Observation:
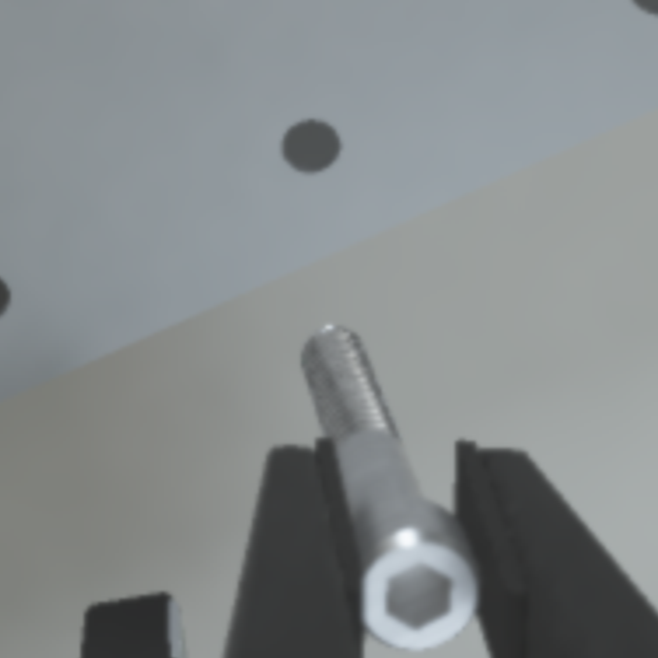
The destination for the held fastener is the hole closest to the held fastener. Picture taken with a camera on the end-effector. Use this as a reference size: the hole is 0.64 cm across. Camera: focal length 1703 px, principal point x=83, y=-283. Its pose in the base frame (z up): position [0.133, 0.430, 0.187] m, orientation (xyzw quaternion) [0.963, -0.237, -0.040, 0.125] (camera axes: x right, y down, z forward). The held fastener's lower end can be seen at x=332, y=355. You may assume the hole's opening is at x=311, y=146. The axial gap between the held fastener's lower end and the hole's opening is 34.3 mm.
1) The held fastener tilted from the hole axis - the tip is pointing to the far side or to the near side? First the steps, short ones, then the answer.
If it were straight, the held fastener would be seen about 36° from end-on
It's seen about 31° from end-on
Its tail end leans 36 - 31 = 5° to the near side, so its tip points to the far side
Answer: Far side
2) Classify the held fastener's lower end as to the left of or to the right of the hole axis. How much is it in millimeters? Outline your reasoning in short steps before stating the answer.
Tip at x=332, y=355, hole at x=311, y=146
Gap along the axis ≈ 34.3 mm
Pushed straight in, it lands at x=293, y=158
Its miss has a component of 19.6 px left
Scale that way ≈ 9.3 px/mm
Offset = 19.6 / 9.3 = 2.1 mm
Answer: Left, 2.1 mm
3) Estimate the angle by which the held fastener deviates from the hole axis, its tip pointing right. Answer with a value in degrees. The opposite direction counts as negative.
-5
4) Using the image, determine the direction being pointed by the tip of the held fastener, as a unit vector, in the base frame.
[-0.10, -0.07, -0.99]
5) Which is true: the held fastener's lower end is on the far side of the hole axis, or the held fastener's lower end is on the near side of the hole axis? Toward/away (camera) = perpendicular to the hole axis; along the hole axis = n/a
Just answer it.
Far side
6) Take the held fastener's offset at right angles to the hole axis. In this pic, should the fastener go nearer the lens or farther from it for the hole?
Nearer
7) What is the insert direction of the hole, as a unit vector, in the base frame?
[0.00, 0.00, -1.00]
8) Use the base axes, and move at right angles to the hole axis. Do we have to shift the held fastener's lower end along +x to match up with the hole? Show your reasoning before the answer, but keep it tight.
Move right ≈ 2.1 mm, along [0.96, -0.26, 0.00]
Move to the far side ≈ -1.0 mm, along [-0.26, -0.96, 0.00]
x: 2.1 × 0.96 + -1.0 × -0.26 = 2.3 mm
Answer: Yes
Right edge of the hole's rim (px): x=340, y=140
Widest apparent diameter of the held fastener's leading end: 65 px
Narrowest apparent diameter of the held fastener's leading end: 60 px
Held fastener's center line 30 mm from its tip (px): x=411, y=575
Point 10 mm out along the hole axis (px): x=321, y=195
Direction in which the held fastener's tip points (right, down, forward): [-0.04, -0.15, 0.99]
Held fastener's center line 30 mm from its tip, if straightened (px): x=384, y=616
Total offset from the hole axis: 2.3 mm
